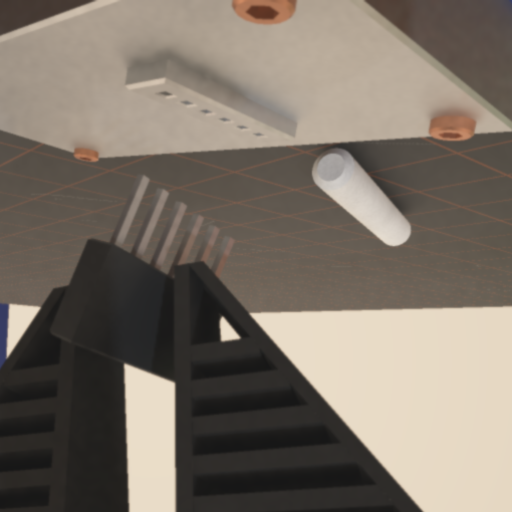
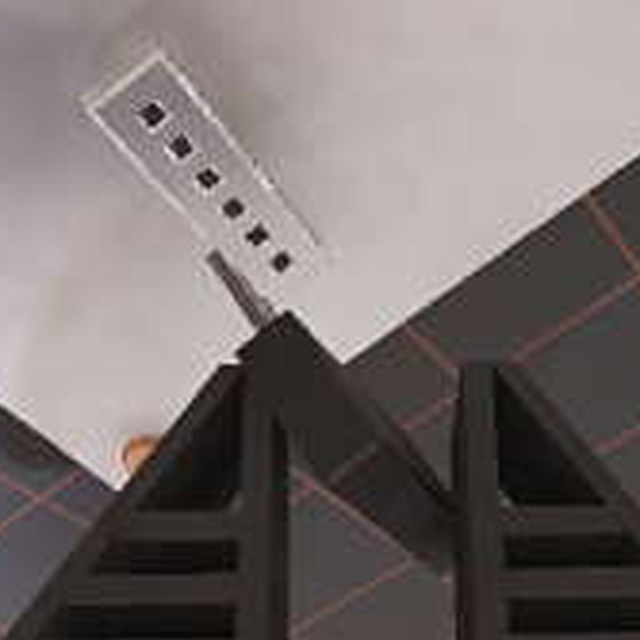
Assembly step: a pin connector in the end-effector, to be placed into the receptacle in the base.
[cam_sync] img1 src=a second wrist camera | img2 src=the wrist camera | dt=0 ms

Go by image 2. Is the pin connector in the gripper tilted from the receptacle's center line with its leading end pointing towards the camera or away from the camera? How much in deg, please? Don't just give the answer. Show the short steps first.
If it were straight, the pin connector would be seen about 39° from end-on
It's seen about 52° from end-on
Its rear end leans 52 - 39 = 13° away from the camera, so its leading end points towards the camera
=> 13° towards
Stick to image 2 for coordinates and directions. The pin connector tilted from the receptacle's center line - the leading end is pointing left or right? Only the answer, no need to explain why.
left
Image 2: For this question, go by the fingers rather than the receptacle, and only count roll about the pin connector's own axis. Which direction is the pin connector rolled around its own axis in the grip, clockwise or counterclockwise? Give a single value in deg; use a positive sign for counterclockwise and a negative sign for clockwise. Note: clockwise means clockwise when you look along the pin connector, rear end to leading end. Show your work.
Across its leading end, its midline runs from (266, 318) to (276, 309)
Square in the fingers, that would run from (265, 316) to (277, 311)
So it's rolled about 24° counterclockwise
=> 24
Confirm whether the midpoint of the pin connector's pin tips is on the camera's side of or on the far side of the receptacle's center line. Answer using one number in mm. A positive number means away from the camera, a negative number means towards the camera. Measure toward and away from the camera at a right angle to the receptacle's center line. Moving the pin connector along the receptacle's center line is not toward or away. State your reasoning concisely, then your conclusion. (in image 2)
Image 2: leading end at (271, 313), receptacle at (221, 195)
Image 1: leading end at (190, 209), receptacle at (215, 116)
Let g be the gap along the axis, d the offset away from image 2's camera, and s the offset to the right in image 2
s ≈ -0.3 mm
In image 2 it looks 9.2 mm out along the axis: 0.55 g + 0.84 d = 9.2
In image 1 it looks 11.1 mm out along the axis: 0.97 g - 0.22 d + 0.13 s = 11.1
Solving: g = 12.2 mm, d = 3.0 mm
=> 3.0
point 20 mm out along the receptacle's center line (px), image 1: (190, 274)
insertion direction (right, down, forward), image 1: [0.15, -0.98, -0.12]
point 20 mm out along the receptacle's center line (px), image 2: (291, 346)
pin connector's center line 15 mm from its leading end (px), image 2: (371, 456)
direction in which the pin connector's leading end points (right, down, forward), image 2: [-0.50, -0.74, 0.45]
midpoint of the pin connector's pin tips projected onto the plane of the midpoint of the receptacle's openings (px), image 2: (231, 226)
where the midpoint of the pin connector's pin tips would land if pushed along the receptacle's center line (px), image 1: (206, 109)
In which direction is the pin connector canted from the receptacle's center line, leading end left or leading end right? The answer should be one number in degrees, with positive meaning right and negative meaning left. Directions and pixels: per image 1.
14
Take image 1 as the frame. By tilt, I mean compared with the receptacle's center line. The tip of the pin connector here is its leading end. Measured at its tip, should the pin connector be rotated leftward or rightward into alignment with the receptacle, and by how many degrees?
Leftward, 14°
